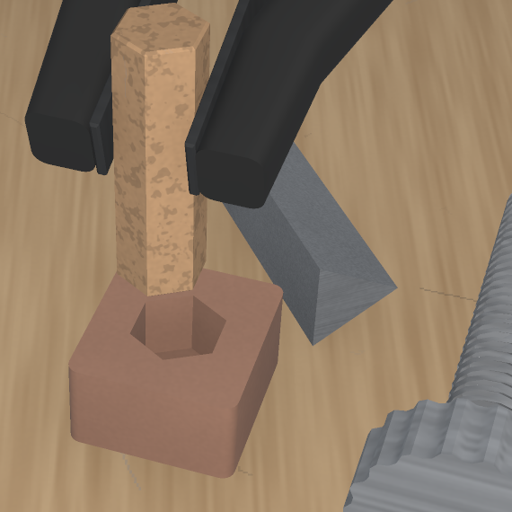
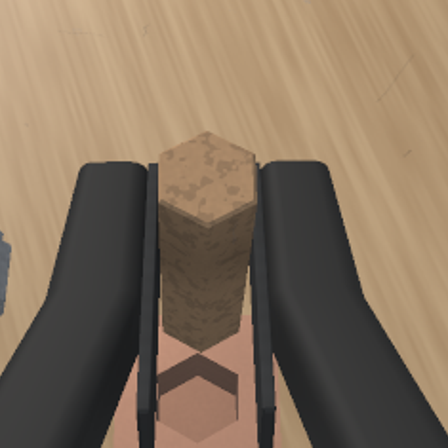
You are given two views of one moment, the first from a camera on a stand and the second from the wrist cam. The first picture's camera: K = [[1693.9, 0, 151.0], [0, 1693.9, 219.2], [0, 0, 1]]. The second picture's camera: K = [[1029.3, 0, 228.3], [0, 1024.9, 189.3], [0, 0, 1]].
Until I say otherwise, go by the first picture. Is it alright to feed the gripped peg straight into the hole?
Not yet. Move the gripped peg 2 mm right and 6 mm farther from the camera. Then slide it straight in.
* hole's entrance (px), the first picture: (178,327)
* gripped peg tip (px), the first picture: (161,269)
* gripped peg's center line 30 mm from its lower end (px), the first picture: (160,80)
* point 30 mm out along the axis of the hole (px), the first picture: (182,157)
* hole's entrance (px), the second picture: (197,397)
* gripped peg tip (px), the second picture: (200,312)
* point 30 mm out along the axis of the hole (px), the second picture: (197,320)
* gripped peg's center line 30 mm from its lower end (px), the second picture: (205,210)
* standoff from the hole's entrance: 16 mm
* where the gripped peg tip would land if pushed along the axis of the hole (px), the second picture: (200,354)
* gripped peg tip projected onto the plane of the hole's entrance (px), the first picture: (160,358)

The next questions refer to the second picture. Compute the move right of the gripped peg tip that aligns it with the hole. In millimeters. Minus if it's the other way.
0
